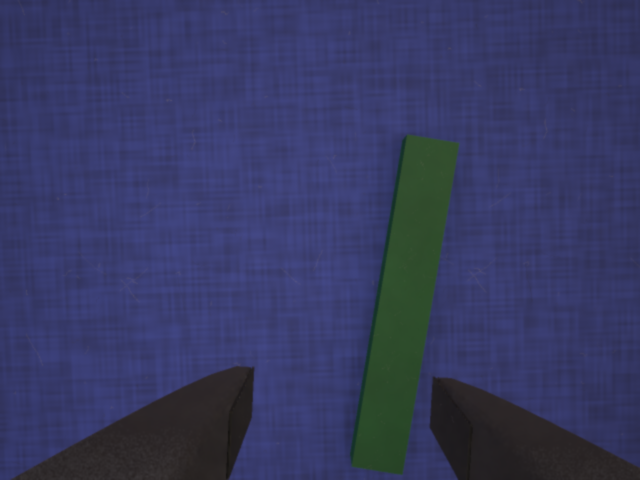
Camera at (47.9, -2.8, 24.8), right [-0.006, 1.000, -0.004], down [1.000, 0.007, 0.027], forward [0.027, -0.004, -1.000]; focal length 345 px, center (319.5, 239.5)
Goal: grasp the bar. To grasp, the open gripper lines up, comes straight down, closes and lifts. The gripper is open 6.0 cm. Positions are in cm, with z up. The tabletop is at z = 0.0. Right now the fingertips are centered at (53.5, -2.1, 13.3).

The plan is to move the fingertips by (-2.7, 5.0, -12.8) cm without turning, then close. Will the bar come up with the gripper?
Yes.
